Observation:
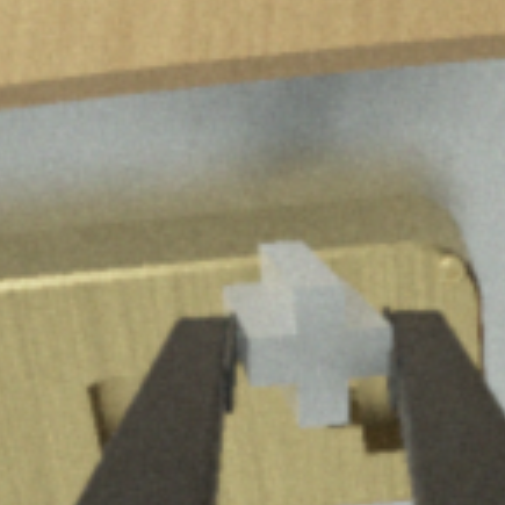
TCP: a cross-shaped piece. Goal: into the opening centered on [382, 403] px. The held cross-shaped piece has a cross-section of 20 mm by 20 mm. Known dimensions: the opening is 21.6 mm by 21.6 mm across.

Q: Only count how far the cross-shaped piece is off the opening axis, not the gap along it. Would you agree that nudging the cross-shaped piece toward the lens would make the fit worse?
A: Yes
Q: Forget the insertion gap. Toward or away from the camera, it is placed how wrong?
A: Too much toward the camera
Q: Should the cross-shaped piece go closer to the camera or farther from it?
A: Farther
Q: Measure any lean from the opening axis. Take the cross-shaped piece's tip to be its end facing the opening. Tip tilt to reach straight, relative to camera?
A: 12° toward the camera.
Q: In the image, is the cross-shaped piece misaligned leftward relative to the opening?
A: Yes
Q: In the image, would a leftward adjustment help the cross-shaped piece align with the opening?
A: No
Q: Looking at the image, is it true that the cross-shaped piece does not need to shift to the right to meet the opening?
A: No
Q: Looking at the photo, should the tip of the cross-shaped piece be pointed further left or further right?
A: It should be pointed further right.
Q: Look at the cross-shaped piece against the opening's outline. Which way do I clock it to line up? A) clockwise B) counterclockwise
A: B
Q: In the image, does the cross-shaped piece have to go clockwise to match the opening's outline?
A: No.
